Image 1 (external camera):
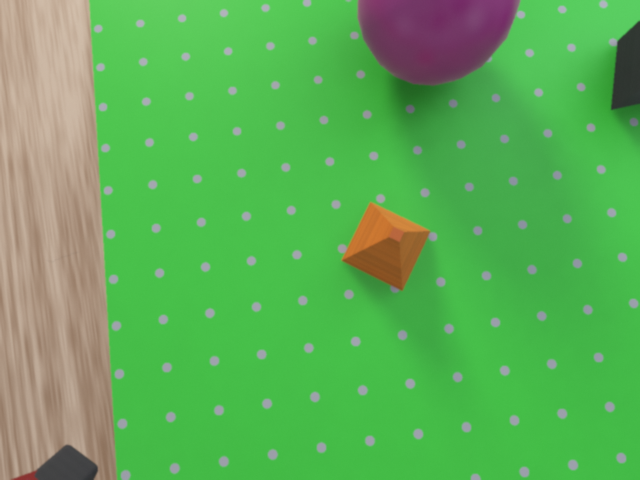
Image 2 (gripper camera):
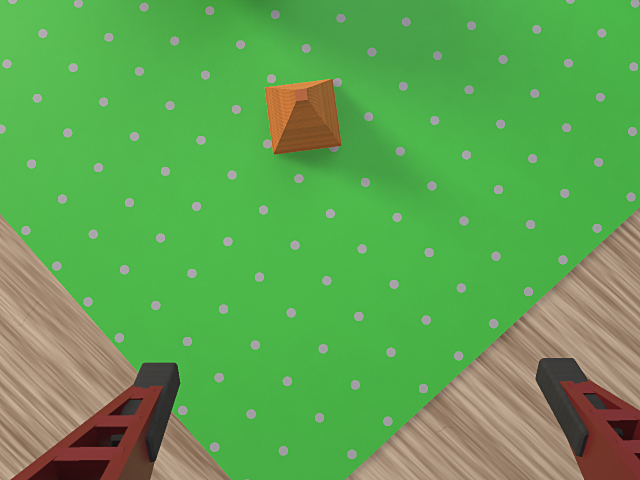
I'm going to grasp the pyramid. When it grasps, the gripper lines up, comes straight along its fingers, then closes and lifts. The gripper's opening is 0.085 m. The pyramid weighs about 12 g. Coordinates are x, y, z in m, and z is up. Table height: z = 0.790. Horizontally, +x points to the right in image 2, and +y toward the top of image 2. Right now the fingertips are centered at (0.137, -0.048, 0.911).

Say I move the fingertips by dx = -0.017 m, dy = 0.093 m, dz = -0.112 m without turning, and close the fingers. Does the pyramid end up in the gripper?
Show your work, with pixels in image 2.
Open fingertips: (206, 119) and (394, 118)
Their height above the table: 0.009 m
Way in: clear.
The fingers overlap it by 0.012 m from their tips.
Width at the pads: 0.025 m
Once gripped, the pads press on it about 25° from head-on.
Weight: about 12 g
Center of mass: (302, 110)
The pads can hold that.
Answer: Yes.
